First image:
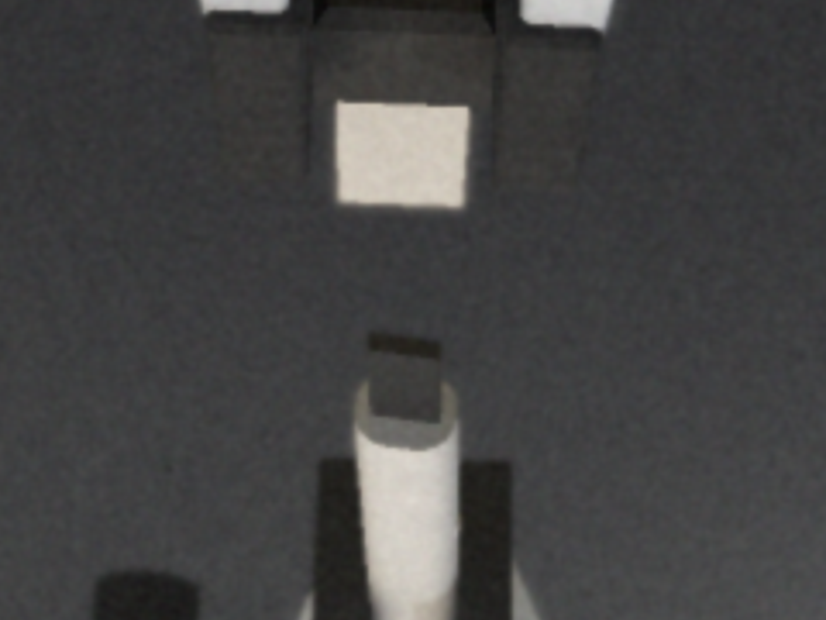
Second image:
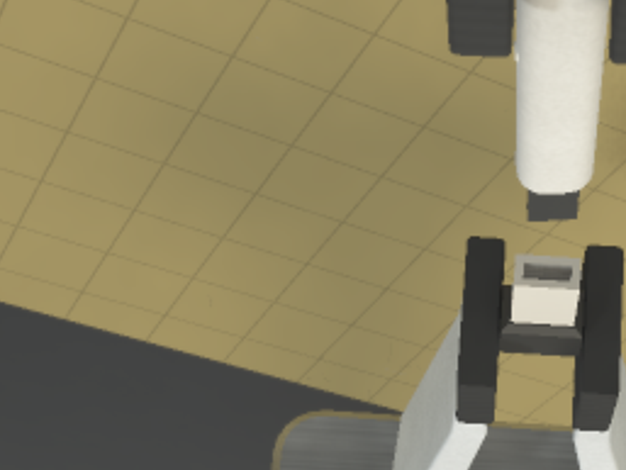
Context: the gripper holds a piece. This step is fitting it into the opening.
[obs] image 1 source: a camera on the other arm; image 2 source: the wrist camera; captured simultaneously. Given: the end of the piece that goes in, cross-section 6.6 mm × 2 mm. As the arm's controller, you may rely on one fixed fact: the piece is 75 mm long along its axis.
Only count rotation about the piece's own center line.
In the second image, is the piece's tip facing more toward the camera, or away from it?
away
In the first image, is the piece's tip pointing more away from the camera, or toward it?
toward
